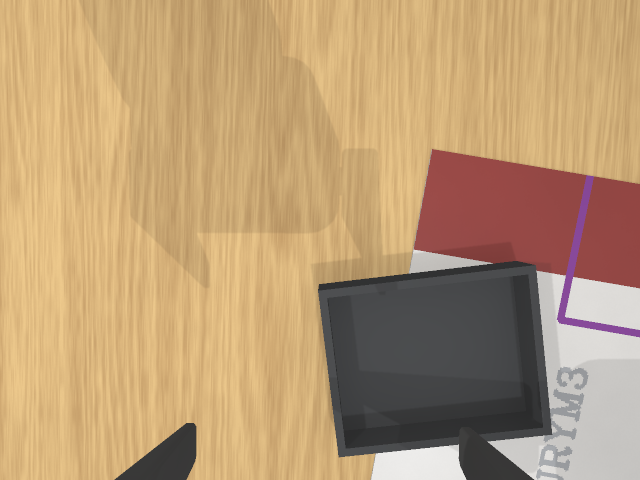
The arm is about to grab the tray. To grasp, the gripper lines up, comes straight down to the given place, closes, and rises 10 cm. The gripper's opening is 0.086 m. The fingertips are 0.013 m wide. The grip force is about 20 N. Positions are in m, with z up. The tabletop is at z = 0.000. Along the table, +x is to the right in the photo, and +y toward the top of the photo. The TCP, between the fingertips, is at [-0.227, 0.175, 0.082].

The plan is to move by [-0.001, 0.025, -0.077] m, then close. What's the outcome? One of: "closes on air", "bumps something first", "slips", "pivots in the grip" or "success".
success
